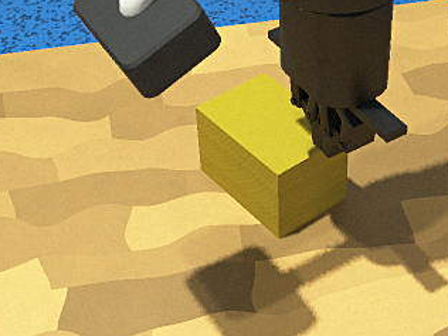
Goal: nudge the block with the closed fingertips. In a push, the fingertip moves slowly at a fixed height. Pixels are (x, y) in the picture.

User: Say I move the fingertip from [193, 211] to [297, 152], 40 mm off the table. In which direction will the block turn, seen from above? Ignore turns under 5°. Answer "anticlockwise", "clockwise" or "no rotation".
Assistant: anticlockwise

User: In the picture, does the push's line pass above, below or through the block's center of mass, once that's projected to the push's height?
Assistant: Below it

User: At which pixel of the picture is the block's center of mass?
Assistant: [271, 152]

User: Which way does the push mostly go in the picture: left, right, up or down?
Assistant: right
